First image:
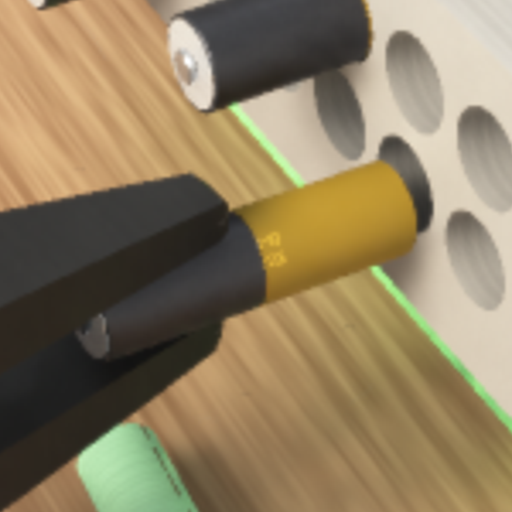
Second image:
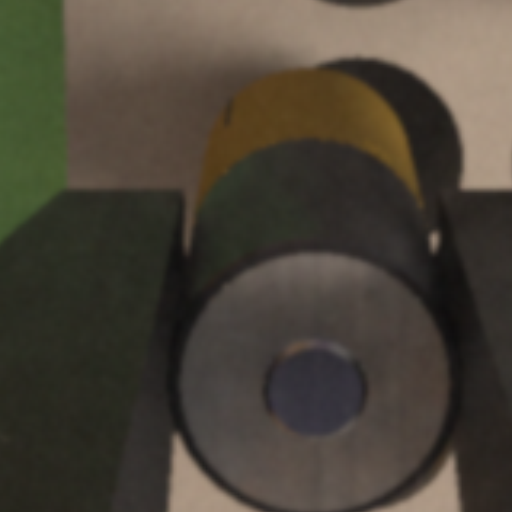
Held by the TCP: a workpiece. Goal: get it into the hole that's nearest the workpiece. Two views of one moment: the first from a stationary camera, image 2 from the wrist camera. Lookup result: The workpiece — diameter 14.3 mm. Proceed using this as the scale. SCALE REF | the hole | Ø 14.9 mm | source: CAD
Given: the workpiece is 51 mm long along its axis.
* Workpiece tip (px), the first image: (392, 207)
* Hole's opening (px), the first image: (405, 184)
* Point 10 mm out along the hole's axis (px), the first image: (346, 206)
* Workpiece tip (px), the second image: (306, 168)
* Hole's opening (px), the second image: (357, 161)
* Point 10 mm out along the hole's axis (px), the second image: (356, 192)
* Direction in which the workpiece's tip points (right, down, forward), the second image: [0.00, -0.16, 0.99]
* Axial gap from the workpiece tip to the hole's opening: 2 mm
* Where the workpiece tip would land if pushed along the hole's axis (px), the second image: (307, 162)
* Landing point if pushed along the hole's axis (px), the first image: (403, 202)
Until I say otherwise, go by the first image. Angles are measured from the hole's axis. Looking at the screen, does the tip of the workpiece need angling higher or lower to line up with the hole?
Higher
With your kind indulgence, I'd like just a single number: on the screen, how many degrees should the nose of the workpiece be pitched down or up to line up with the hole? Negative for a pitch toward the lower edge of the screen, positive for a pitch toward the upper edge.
+2°
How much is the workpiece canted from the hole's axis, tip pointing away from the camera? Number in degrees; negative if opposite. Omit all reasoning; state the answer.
2
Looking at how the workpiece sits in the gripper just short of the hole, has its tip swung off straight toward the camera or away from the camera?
Its tip has swung 2° away from the camera.
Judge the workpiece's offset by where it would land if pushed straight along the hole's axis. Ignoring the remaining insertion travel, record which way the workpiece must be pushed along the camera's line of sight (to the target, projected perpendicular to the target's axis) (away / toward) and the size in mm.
Toward, 3 mm
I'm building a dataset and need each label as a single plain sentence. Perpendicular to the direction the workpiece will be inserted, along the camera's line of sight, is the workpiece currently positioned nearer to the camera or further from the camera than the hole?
It is positioned further from the camera.
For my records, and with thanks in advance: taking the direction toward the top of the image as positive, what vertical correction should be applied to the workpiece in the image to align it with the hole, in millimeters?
+2 mm
